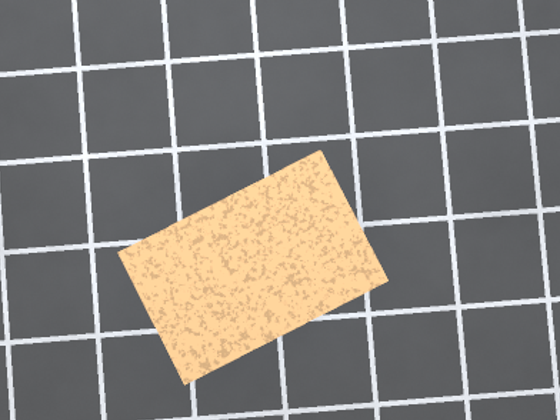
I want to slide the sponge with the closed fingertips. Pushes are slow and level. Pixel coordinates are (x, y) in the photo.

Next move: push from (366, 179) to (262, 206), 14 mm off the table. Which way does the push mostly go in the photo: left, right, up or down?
left

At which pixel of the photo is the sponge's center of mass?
(252, 269)

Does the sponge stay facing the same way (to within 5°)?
No.
